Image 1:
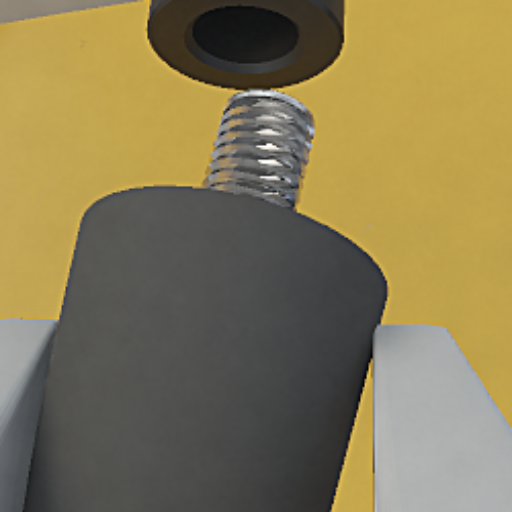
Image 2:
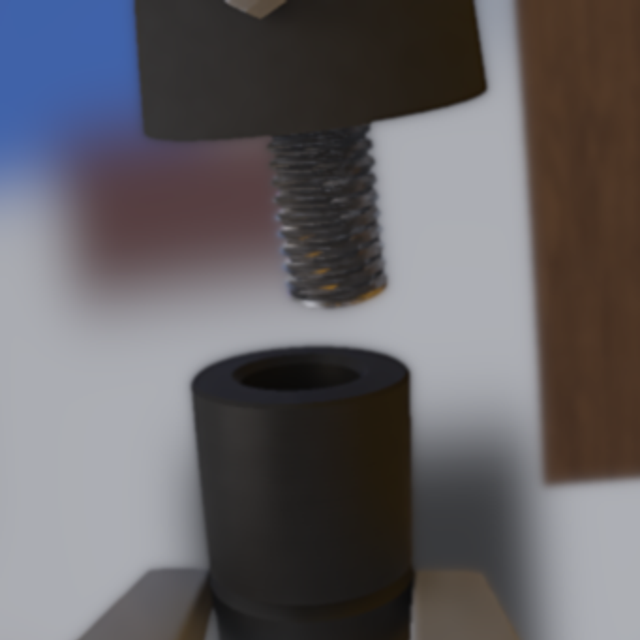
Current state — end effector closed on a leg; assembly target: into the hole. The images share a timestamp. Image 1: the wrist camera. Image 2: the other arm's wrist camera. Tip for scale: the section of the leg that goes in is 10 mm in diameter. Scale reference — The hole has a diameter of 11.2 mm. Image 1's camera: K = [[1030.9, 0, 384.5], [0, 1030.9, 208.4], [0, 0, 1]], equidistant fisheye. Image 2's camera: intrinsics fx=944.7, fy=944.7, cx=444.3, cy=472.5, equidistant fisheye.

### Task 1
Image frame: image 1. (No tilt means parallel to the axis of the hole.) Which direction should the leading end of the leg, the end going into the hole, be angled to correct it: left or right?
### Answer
left
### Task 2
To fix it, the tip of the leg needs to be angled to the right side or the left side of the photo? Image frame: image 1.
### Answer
It needs to be angled to the left side.
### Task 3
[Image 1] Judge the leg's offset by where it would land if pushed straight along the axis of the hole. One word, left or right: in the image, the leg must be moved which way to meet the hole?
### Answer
left
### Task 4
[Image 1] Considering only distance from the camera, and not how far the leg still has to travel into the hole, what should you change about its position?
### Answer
Move it closer to the camera
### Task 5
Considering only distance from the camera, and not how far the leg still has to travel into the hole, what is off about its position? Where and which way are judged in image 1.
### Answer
It is too far from the camera
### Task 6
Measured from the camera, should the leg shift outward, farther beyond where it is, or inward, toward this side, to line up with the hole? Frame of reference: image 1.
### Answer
Inward
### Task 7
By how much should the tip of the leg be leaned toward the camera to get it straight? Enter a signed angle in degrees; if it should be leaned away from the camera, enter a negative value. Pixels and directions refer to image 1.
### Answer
3.3°
